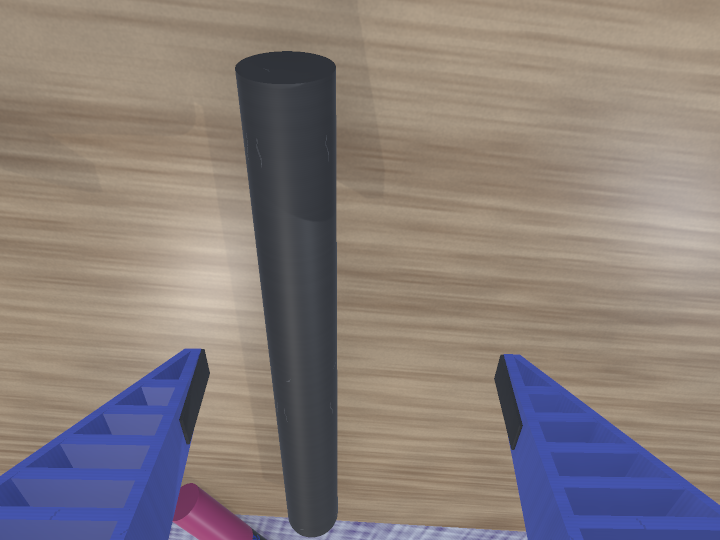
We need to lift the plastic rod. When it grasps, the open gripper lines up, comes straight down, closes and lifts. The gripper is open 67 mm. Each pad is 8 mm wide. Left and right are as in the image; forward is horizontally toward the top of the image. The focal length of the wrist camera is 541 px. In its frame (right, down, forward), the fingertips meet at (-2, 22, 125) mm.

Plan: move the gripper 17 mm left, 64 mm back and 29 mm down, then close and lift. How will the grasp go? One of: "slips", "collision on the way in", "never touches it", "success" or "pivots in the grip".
success

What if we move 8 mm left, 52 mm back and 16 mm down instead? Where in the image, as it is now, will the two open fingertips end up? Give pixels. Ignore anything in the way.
(221, 433) and (434, 437)

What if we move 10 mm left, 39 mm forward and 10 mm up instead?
(94, 251) and (483, 258)

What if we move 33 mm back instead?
(229, 443) and (477, 447)

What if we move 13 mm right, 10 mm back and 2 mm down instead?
(268, 384) and (541, 388)

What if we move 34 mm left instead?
(61, 360) and (351, 365)
